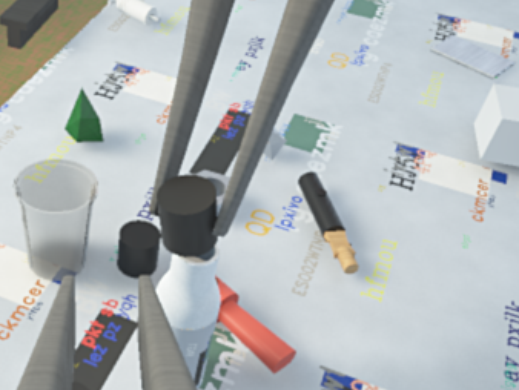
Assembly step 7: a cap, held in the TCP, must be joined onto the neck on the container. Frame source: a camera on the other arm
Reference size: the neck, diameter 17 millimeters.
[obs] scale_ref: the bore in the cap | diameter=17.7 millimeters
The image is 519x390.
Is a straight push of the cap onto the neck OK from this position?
Not yet. Swing the cap's tail end 10° right and 3° away from the camera, pivoting on its lower end. Move the cap 3.3 mm right and 0.6 mm towards the camera. Then slide it straight on.
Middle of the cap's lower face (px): (189, 237)
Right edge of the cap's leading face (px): (218, 238)
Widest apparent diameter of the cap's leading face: 57 px
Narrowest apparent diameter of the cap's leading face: 40 px
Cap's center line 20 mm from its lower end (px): (186, 196)
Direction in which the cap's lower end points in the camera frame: [0.14, 0.68, 0.72]
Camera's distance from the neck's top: 27.0 cm
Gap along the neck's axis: 4.6 mm
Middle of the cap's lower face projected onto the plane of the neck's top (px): (188, 246)
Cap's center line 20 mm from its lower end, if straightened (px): (197, 195)
